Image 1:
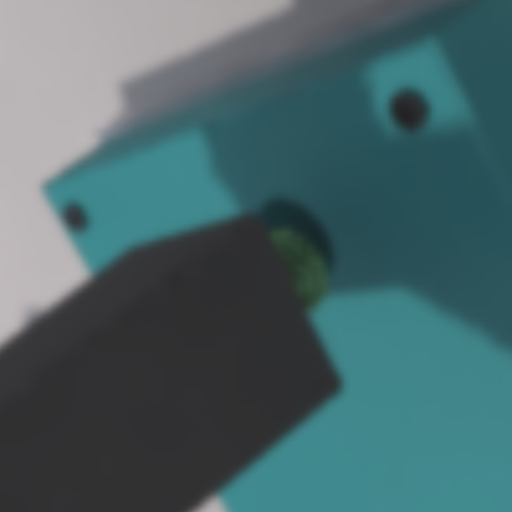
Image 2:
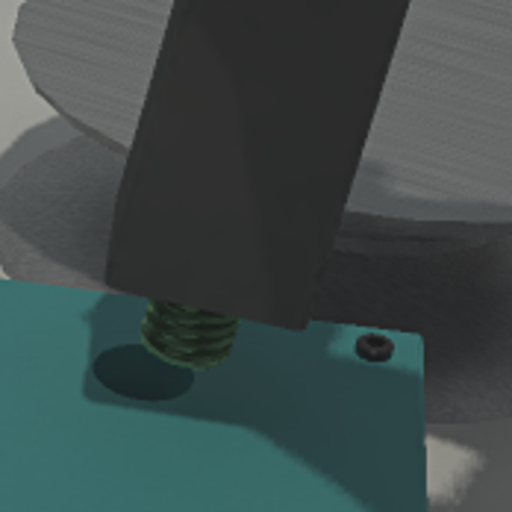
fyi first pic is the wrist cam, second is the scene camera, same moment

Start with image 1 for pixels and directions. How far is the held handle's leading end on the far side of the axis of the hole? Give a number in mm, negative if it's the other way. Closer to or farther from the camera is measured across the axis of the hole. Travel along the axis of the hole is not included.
-3.0
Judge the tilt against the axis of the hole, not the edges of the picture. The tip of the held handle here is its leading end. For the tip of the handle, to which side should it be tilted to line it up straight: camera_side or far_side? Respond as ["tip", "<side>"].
["tip", "camera_side"]
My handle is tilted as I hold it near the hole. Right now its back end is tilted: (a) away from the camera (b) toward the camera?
b
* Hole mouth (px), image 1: (294, 240)
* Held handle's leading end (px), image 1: (291, 268)
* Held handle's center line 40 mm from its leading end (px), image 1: (39, 468)
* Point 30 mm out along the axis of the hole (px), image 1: (102, 387)
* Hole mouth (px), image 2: (143, 372)
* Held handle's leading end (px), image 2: (183, 345)
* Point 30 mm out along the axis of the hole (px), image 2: (188, 121)
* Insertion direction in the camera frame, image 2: [-0.05, 0.77, 0.64]
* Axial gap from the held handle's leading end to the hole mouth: 4.8 mm
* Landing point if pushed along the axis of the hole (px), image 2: (176, 383)
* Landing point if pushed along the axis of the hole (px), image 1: (321, 245)
